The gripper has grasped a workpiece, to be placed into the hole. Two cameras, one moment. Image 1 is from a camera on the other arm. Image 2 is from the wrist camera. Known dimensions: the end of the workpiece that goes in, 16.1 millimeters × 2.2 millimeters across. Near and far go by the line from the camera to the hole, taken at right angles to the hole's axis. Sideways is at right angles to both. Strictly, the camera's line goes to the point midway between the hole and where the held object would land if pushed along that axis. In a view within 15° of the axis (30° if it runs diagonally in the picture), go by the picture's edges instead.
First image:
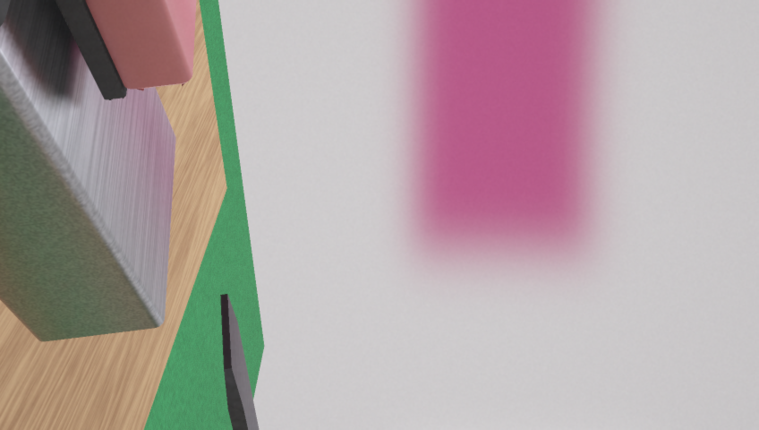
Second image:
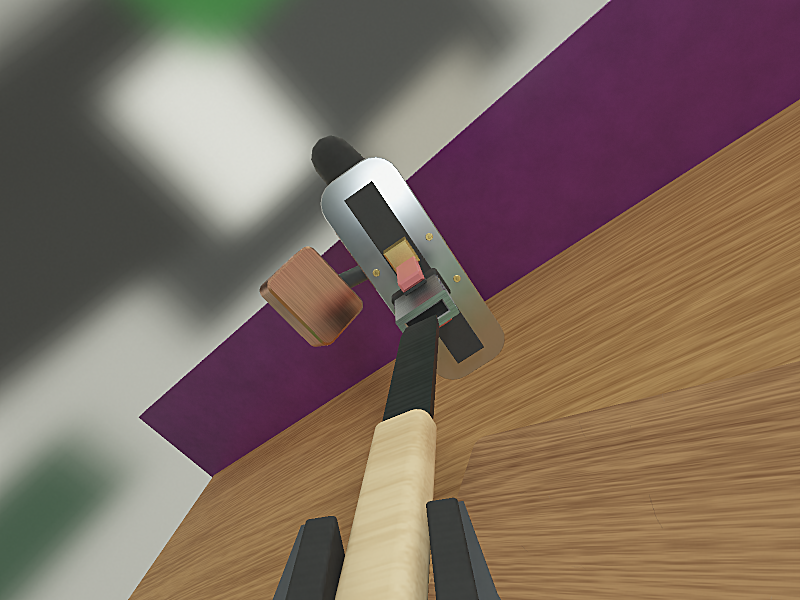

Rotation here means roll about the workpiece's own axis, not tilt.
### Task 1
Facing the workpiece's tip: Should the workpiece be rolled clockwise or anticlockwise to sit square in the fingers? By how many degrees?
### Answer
21° anticlockwise
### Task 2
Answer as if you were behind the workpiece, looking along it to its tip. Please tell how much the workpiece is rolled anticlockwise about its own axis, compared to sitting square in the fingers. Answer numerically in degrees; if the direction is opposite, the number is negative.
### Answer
+21
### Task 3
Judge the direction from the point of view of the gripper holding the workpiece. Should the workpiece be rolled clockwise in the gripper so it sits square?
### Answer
yes
